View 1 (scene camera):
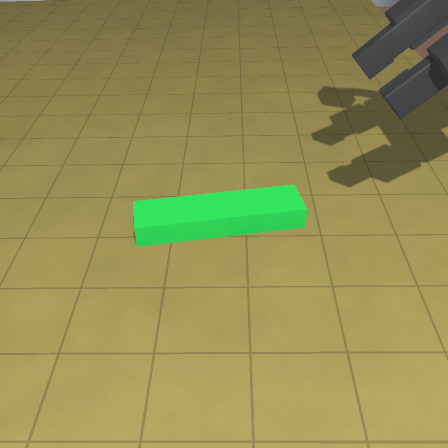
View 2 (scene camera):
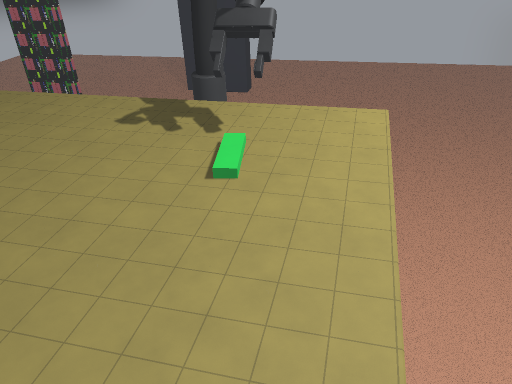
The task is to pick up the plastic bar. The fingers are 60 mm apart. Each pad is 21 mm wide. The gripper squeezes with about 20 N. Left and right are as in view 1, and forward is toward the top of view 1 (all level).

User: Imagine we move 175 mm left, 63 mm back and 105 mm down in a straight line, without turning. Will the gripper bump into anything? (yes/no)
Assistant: yes
